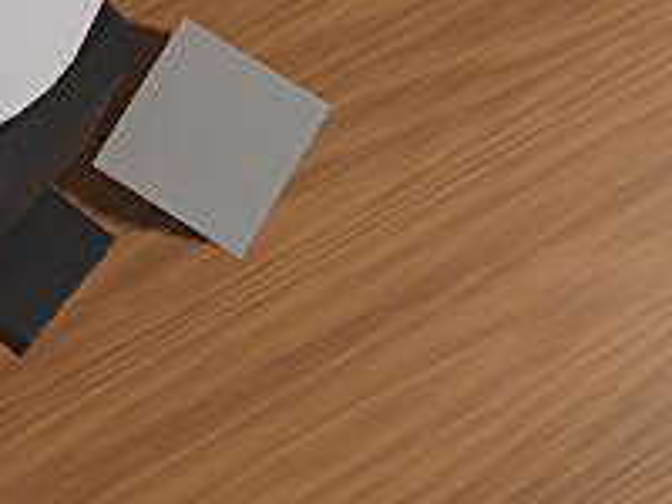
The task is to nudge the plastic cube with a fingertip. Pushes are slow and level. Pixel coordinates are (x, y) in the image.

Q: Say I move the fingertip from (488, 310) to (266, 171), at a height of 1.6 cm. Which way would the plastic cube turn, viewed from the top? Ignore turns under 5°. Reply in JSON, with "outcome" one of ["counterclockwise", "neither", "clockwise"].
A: {"outcome": "neither"}

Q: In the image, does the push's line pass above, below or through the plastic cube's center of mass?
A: Through it

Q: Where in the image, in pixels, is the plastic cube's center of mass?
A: (214, 139)

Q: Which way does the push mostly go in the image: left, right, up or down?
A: left
